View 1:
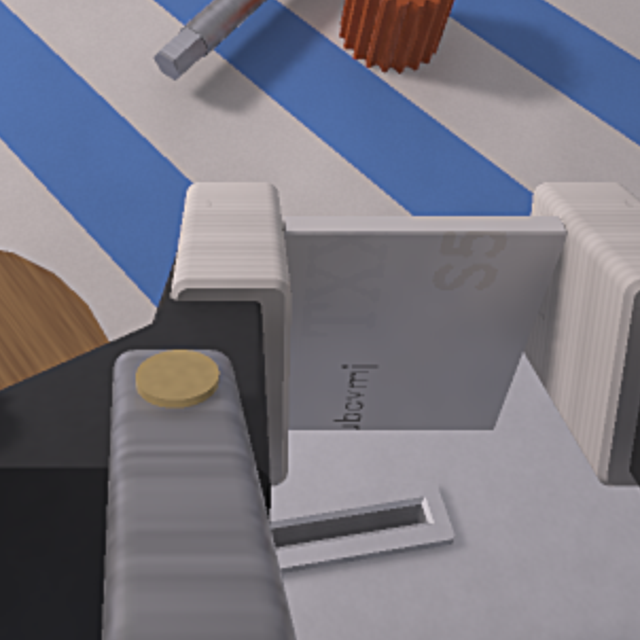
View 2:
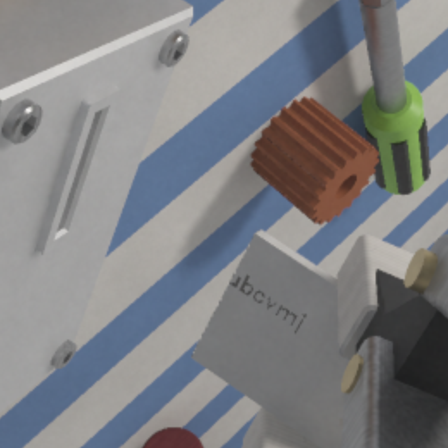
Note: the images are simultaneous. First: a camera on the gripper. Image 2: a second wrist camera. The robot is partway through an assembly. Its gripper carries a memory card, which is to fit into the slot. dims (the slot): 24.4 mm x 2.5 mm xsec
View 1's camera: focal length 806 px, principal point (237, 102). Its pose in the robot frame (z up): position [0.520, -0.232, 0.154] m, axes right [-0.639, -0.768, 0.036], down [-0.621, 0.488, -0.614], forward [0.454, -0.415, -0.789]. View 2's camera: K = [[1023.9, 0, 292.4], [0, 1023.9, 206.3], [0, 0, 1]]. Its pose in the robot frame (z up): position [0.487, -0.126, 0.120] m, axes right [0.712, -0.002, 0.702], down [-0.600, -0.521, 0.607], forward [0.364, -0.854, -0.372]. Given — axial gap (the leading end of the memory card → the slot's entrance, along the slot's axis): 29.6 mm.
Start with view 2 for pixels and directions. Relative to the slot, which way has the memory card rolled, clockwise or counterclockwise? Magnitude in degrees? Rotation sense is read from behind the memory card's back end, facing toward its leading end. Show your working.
Across its leading end, its midline runs from (193, 354) to (257, 230)
Matched to the slot, that would run from (198, 349) to (251, 235)
So it's rolled about 9° clockwise
Answer: 9 deg clockwise
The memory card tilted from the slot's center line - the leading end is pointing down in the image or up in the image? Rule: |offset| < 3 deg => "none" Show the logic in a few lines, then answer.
Leading end at (224, 294)
20 mm back along its center line: (335, 369)
If it were straight, that would be at (335, 369)
The difference has a component of 0.0 px down in the image
At about 6.88 px/mm, that's 0.0 / 6.88 = 0.0 mm
Its back end leans asin(0.0 / 20) = 0° that way
Answer: none
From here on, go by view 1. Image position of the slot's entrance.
(338, 525)
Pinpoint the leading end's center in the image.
(381, 422)
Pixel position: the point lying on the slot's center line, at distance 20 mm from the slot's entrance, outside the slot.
(351, 449)
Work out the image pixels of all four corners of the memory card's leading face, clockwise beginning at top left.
(272, 413), (488, 413), (493, 431), (273, 431)
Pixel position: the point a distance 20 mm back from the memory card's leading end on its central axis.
(405, 310)
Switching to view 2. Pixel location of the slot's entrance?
(81, 175)
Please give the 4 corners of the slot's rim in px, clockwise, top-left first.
(96, 114), (106, 109), (66, 230), (57, 236)
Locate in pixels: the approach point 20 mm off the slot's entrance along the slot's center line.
(184, 244)
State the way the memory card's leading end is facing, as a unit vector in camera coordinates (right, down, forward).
[-0.83, -0.53, 0.19]
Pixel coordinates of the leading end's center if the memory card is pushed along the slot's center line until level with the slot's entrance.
(69, 189)
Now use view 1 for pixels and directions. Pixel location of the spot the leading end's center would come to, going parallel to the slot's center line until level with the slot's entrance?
(357, 540)
